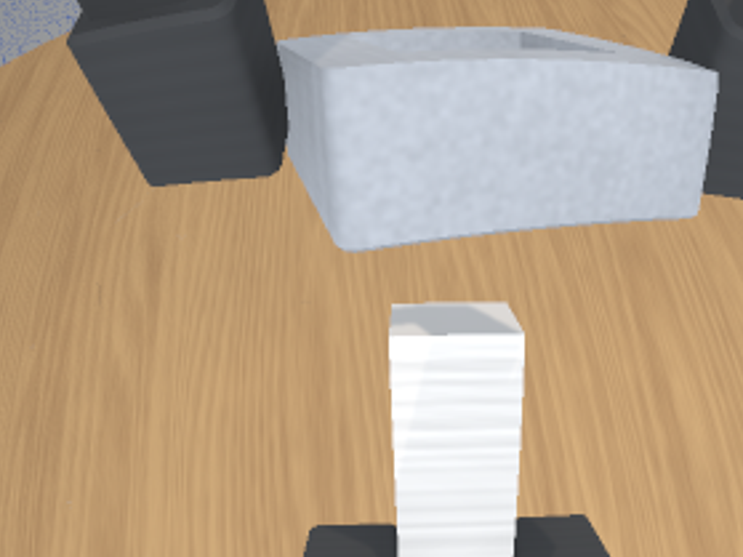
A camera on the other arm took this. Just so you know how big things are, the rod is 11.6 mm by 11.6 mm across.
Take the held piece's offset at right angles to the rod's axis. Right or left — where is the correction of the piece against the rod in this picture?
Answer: Left
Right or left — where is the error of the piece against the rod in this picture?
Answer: Right
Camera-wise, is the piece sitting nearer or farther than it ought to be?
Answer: nearer
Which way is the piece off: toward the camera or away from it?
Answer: Toward the camera, 13.4 mm.
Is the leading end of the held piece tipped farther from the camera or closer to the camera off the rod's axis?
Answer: Farther
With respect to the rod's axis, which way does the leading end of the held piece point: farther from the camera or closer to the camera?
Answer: Farther
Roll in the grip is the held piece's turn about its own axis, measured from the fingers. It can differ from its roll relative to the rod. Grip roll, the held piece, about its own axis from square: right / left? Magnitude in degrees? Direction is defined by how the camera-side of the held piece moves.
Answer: Right, 19 deg
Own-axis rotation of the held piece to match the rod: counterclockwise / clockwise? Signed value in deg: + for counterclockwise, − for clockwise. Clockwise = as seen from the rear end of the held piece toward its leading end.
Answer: -16
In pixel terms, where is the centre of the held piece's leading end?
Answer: (470, 173)
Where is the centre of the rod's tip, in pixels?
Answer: (452, 317)
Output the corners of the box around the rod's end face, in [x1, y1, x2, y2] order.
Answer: [388, 302, 525, 336]
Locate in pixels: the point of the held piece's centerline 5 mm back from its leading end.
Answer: (471, 101)
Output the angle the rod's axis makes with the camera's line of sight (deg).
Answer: 75 deg
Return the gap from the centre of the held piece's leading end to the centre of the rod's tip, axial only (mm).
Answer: 13.9 mm
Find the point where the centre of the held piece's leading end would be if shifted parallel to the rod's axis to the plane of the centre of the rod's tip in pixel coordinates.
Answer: (470, 364)
